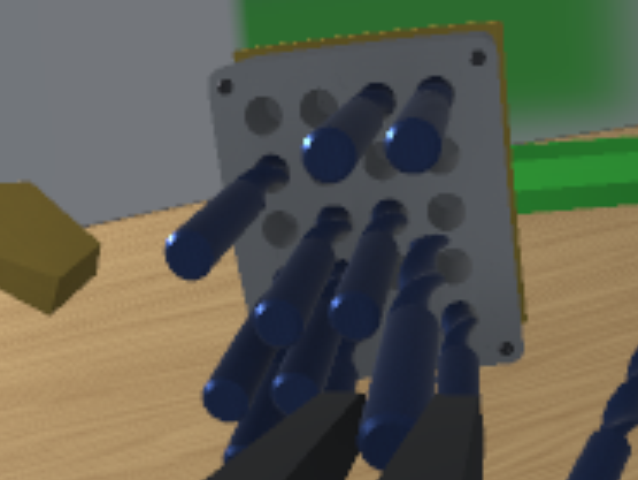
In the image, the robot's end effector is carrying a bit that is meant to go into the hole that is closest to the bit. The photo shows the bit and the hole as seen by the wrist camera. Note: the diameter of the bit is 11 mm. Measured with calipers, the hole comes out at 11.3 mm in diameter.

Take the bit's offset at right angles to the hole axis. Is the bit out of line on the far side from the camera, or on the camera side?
On the far side from the camera, 2.3 mm.
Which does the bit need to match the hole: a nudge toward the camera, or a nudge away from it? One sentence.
It needs a nudge toward the camera.
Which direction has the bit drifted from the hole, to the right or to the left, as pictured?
It has drifted to the left.
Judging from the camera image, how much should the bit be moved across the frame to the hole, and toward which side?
3.2 mm toward the right
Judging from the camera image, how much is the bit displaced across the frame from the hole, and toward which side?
3.2 mm toward the left
